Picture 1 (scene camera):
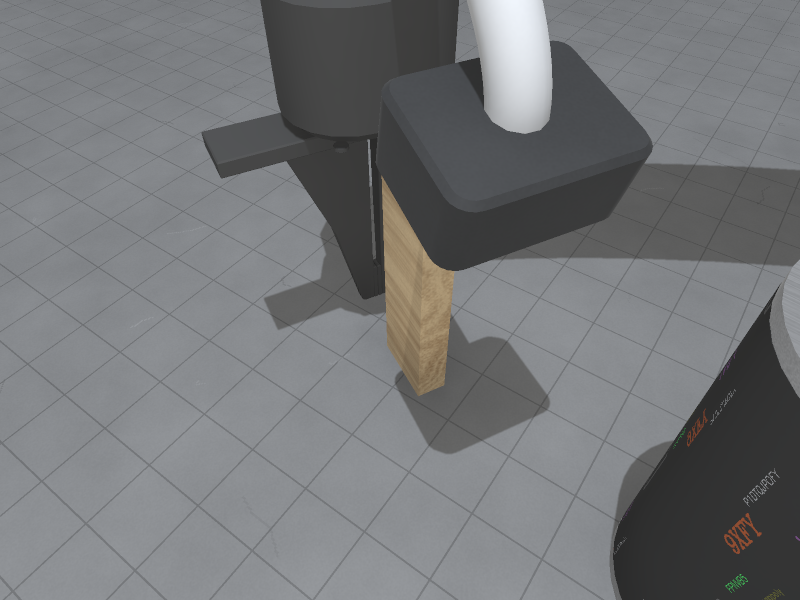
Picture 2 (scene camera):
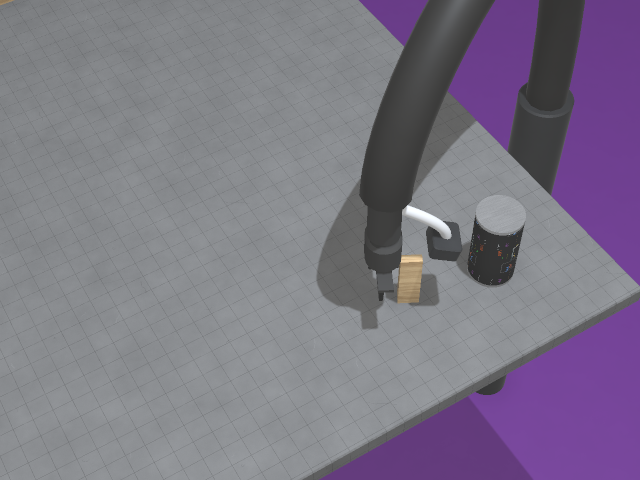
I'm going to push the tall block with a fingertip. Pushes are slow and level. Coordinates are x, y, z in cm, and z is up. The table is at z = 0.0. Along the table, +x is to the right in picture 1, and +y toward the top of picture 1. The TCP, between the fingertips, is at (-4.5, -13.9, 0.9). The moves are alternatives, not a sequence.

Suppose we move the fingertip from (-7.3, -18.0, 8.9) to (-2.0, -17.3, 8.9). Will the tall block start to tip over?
Yes.

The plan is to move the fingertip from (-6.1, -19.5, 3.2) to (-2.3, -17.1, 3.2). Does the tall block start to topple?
Yes.
